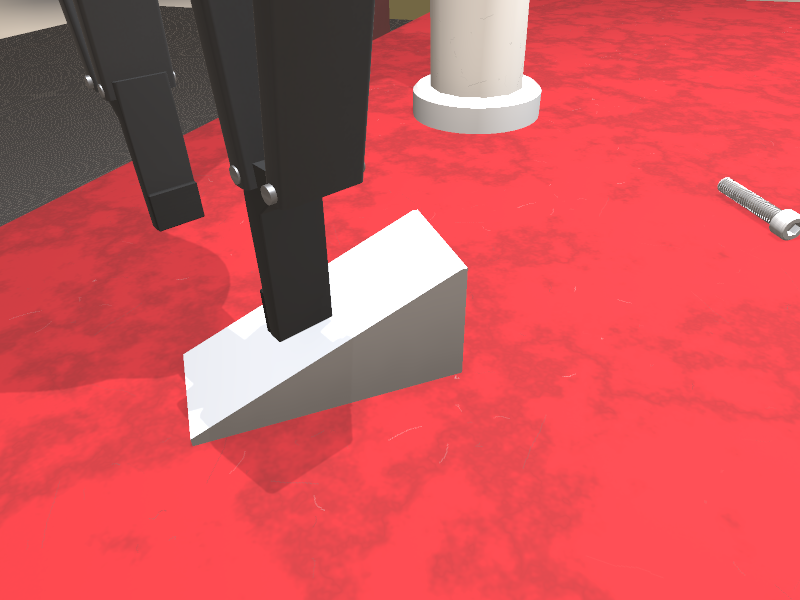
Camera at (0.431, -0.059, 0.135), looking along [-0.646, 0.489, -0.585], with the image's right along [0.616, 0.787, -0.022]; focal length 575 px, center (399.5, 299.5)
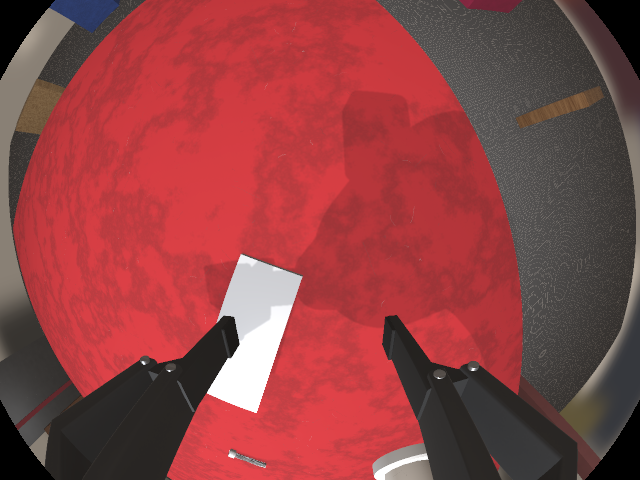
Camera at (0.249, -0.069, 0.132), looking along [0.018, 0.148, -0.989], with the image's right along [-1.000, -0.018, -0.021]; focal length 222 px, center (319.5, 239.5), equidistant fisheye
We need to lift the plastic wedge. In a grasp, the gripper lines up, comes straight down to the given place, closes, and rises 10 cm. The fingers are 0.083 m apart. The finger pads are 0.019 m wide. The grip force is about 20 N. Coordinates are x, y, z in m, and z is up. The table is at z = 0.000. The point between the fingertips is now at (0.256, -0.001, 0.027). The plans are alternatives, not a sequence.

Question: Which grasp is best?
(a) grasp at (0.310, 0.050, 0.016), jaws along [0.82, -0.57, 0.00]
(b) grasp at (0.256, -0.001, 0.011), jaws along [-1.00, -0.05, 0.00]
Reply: (a)

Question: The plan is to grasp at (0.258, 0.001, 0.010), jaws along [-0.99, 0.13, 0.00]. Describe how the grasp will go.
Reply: A finger hits the plastic wedge on the way in.

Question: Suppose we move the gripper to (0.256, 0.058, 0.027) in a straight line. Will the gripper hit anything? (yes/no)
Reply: yes

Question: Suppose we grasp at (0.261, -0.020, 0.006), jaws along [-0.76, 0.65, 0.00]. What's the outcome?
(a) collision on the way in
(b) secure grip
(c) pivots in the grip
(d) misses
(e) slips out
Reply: e

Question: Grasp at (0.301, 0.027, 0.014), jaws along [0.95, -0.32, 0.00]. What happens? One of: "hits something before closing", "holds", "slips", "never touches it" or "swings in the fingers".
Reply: holds

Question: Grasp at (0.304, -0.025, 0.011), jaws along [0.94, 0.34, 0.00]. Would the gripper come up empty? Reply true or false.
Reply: true

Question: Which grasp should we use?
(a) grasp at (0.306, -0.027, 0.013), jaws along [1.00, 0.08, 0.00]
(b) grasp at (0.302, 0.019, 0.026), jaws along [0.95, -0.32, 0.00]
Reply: (b)

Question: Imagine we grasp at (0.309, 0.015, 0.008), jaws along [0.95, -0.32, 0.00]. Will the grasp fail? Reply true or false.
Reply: false

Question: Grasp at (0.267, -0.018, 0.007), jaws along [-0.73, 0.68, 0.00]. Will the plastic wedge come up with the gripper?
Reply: No.

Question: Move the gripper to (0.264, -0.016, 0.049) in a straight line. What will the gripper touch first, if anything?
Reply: Nothing
